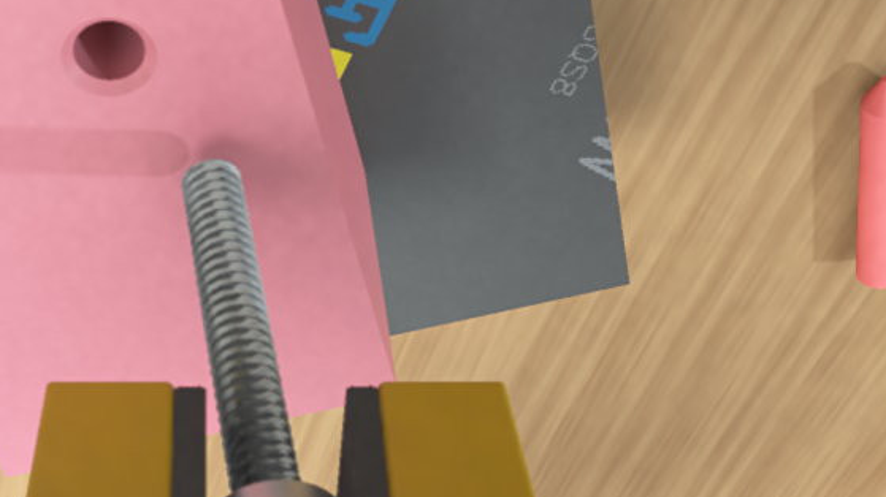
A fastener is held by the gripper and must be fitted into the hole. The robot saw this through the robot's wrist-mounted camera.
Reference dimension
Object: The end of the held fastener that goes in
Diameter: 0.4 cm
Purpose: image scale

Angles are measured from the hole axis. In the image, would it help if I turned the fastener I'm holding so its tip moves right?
Yes
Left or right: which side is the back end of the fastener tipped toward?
Right
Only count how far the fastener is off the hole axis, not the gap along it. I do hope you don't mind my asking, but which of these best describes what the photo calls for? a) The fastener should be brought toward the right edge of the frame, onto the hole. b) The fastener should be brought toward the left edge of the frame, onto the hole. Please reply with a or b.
b
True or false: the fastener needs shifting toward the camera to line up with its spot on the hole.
True
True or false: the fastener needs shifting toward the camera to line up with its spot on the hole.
True
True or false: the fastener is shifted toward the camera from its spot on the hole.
False
